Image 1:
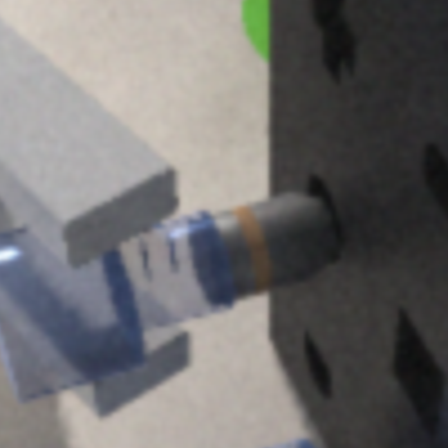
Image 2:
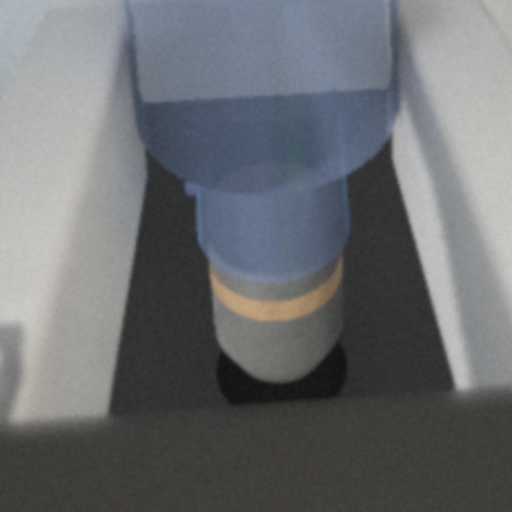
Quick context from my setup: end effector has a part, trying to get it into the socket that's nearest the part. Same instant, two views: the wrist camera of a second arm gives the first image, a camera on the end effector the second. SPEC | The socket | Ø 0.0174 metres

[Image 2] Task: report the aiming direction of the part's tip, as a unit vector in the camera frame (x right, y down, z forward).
[0.01, 0.84, 0.54]
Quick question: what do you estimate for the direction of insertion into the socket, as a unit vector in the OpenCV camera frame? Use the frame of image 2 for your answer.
[0.01, 0.84, 0.54]
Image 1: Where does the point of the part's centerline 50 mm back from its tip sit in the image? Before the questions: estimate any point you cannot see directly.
[75, 301]
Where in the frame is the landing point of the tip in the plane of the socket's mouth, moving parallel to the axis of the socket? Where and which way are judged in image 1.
[329, 228]
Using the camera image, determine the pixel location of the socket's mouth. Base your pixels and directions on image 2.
[281, 367]
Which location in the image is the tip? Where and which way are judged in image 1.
[325, 229]
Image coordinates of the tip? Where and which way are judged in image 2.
[280, 347]
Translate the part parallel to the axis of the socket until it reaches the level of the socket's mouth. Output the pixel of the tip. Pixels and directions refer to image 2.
[280, 351]
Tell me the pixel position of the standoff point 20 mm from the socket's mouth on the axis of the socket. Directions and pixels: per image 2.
[276, 258]
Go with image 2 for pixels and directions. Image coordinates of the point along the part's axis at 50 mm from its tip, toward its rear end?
[264, 45]
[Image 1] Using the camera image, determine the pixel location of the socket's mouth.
[323, 219]
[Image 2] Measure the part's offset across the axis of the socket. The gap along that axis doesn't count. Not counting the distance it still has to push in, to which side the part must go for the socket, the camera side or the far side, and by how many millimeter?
To the camera side, 2.7 mm.
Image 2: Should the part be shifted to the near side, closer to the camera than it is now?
Yes
